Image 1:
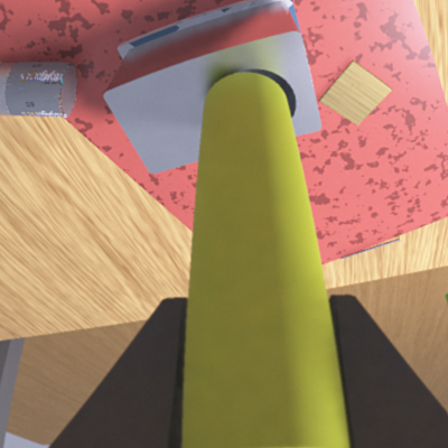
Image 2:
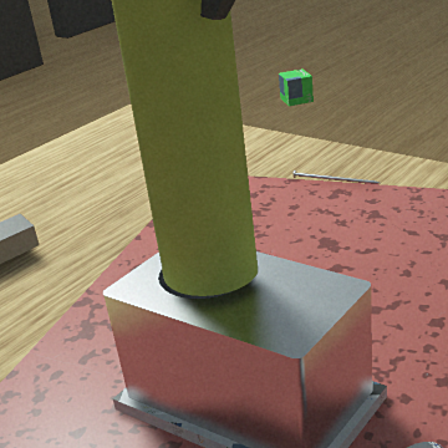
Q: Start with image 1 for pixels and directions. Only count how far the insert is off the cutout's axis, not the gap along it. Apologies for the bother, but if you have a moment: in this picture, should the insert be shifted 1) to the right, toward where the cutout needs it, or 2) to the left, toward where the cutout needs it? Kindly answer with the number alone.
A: 1
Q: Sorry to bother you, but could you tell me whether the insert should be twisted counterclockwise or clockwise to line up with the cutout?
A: Counterclockwise
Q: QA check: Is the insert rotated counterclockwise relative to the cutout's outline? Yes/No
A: No
